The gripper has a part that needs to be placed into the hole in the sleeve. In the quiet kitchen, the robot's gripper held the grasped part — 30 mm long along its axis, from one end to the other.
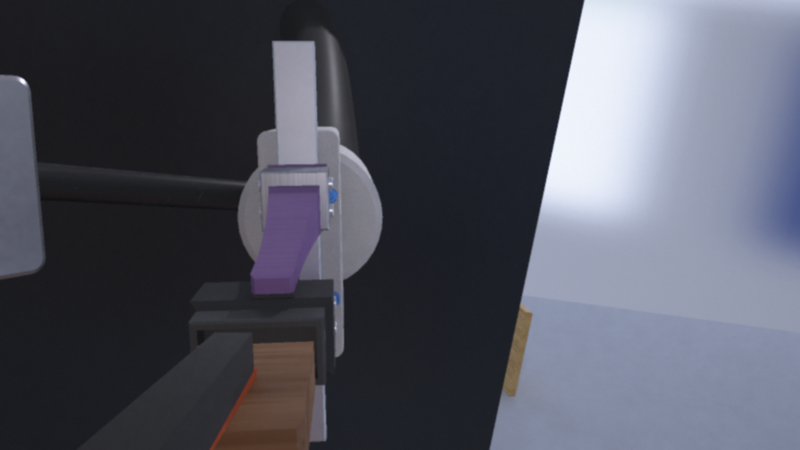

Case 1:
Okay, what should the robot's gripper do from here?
It's lined up and straight, so push it straight in.

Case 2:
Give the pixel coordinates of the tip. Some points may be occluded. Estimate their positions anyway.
[257, 365]

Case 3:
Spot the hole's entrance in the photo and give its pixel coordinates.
[258, 355]

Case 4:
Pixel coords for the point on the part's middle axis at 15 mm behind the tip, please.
[244, 403]

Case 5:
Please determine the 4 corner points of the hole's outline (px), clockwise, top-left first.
[196, 330], [316, 326], [317, 378], [199, 383]

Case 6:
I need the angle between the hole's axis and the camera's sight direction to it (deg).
22°

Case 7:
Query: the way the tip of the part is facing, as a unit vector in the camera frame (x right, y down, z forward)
[-0.08, -0.17, 0.98]

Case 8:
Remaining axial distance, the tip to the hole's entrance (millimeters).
5.8 mm

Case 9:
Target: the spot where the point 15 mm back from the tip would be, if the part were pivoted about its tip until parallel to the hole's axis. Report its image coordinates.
[245, 403]

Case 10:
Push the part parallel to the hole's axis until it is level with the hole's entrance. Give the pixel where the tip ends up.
[262, 352]

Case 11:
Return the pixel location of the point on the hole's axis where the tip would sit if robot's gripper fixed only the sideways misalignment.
[253, 367]
